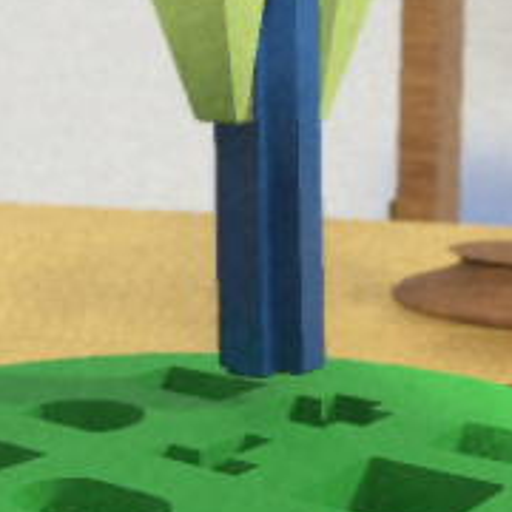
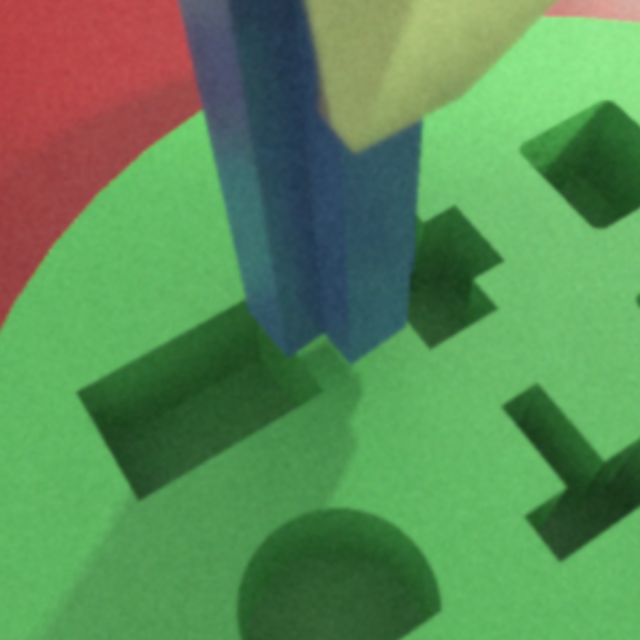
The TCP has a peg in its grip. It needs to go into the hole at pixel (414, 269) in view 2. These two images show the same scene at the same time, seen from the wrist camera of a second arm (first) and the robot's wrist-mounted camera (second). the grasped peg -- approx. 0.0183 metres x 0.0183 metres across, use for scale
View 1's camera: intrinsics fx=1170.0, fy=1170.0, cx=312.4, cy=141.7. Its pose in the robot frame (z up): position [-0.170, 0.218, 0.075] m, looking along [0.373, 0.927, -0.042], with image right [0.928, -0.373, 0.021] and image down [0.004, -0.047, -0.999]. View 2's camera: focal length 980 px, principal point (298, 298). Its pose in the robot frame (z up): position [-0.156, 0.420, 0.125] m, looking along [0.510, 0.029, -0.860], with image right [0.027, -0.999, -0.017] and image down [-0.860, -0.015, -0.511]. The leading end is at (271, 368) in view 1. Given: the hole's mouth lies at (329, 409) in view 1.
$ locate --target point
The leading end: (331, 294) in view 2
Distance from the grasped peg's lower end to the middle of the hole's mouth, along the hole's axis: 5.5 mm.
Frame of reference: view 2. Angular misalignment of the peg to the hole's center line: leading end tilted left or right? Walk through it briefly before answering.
Leading end at (331, 294)
30 mm back along its center line: (319, 135)
If it were straight, that would be at (334, 128)
The difference has a component of 14.2 px left
At about 10.78 px/mm, that's 14.2 / 10.78 = 1.3 mm
Its back end leans asin(1.3 / 30) = 2° that way, so its leading end points right
=> right
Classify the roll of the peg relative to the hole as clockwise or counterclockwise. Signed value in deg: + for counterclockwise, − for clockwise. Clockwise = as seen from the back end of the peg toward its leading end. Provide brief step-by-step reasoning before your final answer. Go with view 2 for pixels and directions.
Across its leading end, its midline runs from (274, 333) to (385, 257)
Matched to the hole, that would run from (271, 329) to (388, 260)
So it's rolled about 4° counterclockwise
=> 4
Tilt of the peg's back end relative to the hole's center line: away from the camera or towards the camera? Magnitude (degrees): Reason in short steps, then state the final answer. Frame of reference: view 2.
Leading end at (331, 294)
30 mm back along its center line: (319, 135)
If it were straight, that would be at (334, 128)
The difference has a component of 7.5 px towards the camera
At about 8.38 px/mm, that's 7.5 / 8.38 = 0.9 mm
Its back end leans asin(0.9 / 30) = 2° that way, so its leading end points away from the camera
=> towards, 2 degrees
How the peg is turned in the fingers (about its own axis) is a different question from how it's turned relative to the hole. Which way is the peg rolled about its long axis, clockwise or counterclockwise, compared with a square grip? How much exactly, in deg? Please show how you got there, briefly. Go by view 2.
Across its leading end, its midline runs from (274, 333) to (385, 257)
Square in the fingers, that would run from (271, 329) to (388, 260)
So it's rolled about 4° counterclockwise
=> counterclockwise, 4 degrees
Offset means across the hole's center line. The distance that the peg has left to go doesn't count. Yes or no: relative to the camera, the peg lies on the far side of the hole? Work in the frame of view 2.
No
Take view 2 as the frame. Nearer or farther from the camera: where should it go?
farther
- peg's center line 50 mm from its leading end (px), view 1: (266, 98)
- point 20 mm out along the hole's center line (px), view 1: (332, 298)
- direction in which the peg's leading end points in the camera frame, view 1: [0.02, 1.00, 0.01]
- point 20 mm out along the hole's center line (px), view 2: (430, 171)
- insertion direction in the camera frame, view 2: [0.02, 0.51, 0.86]
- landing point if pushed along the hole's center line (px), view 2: (330, 317)
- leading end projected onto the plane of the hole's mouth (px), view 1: (271, 398)
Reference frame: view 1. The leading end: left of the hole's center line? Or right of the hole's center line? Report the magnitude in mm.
left, 10.7 mm
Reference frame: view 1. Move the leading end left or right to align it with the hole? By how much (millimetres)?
right, 10.7 mm
